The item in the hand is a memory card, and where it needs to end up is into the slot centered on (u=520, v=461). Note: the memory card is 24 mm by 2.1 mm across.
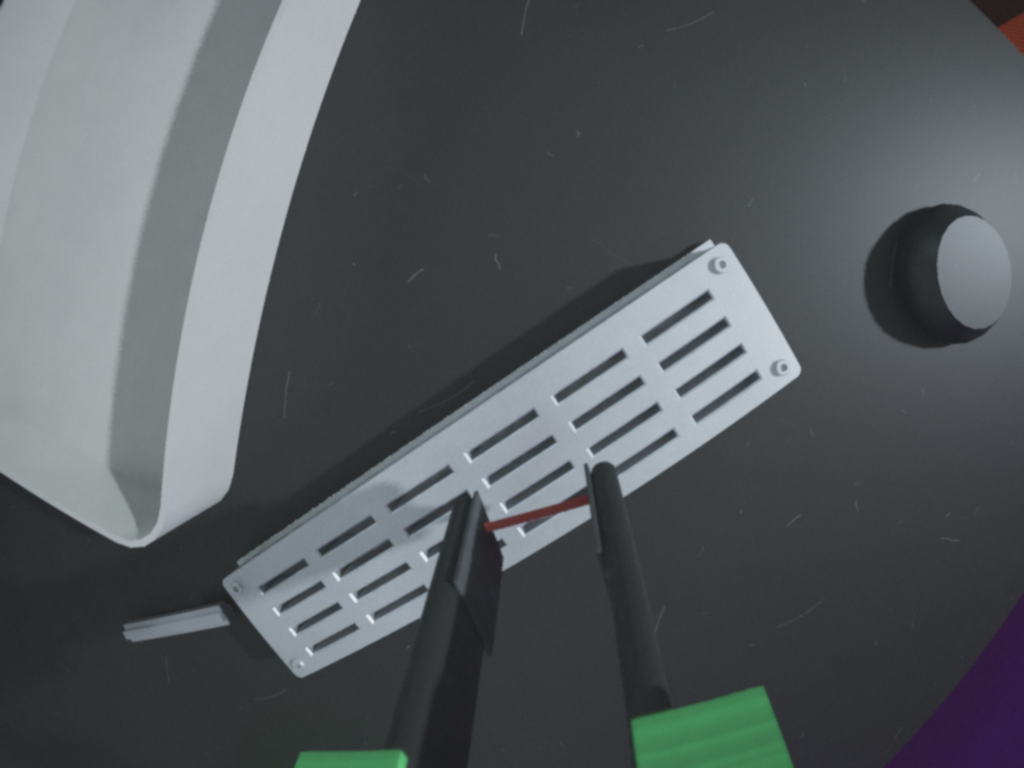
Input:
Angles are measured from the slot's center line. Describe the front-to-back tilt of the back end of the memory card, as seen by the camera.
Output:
Leaning toward the camera

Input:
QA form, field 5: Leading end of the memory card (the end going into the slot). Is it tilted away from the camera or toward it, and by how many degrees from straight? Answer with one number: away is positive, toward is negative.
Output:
20°

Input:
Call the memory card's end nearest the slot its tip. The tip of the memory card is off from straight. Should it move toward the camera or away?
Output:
toward

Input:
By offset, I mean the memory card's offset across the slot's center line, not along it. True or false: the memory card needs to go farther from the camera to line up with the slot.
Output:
False

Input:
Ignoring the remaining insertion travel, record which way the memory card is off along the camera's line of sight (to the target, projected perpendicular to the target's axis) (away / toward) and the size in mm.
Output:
Away, 9.0 mm

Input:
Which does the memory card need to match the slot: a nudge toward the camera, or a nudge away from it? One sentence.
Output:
It needs a nudge toward the camera.

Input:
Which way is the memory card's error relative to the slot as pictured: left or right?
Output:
Right

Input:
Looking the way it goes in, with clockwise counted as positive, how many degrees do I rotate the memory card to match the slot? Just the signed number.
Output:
-18

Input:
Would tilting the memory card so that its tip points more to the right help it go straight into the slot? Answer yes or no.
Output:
no
